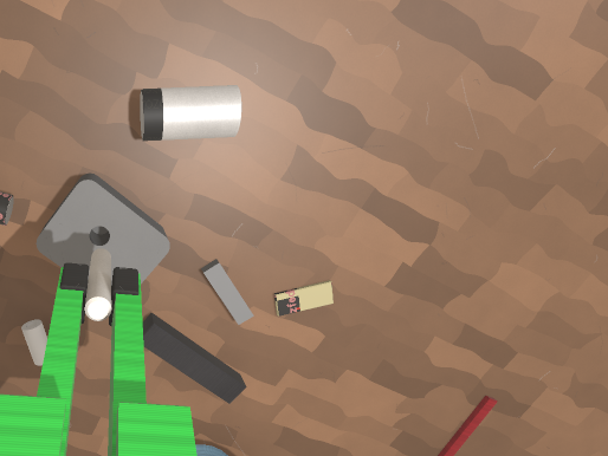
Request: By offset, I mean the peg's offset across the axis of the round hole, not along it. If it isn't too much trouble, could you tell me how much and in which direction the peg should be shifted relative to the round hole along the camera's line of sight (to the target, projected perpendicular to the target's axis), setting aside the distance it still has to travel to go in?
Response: 1.9 mm toward the camera

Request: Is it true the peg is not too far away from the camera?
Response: No

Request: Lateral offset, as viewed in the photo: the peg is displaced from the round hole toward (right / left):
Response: Right

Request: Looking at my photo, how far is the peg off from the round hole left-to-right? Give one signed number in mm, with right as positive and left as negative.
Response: +1.7 mm
